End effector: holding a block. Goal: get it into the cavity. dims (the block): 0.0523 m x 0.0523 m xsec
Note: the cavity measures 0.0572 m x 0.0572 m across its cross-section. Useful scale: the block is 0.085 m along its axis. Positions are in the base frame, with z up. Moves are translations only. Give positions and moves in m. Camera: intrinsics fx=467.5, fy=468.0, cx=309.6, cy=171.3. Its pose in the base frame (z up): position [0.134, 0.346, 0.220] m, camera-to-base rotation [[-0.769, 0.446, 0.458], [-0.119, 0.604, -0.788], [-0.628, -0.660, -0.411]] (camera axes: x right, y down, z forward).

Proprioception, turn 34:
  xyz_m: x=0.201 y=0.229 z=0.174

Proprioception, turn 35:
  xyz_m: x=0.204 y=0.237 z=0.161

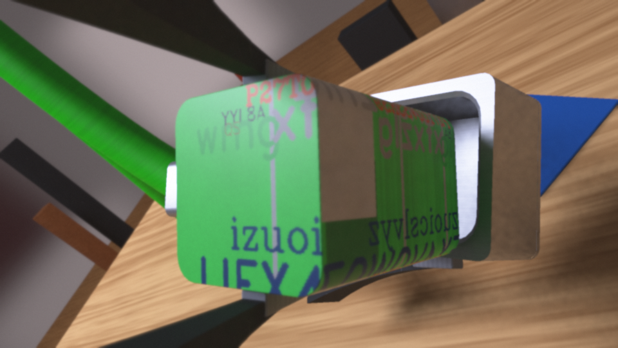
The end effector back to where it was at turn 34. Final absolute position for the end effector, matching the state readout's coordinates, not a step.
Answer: x=0.201 y=0.229 z=0.174
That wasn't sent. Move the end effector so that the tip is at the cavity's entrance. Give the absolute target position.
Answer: x=0.198 y=0.224 z=0.156
